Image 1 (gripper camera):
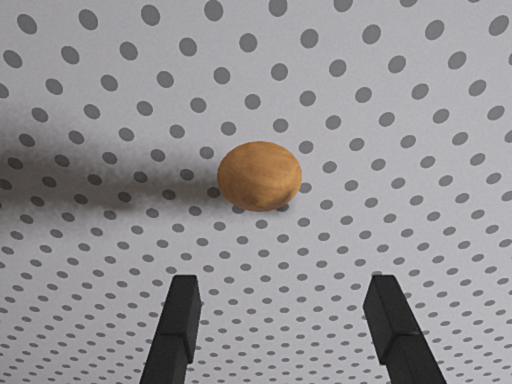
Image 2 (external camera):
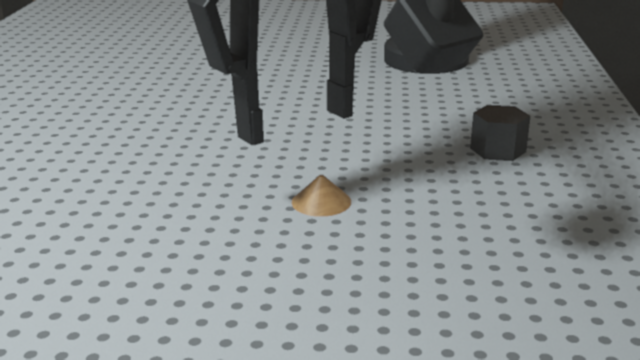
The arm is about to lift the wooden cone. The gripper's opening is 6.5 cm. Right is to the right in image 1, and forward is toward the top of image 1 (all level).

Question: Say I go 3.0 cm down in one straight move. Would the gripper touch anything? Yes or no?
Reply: No
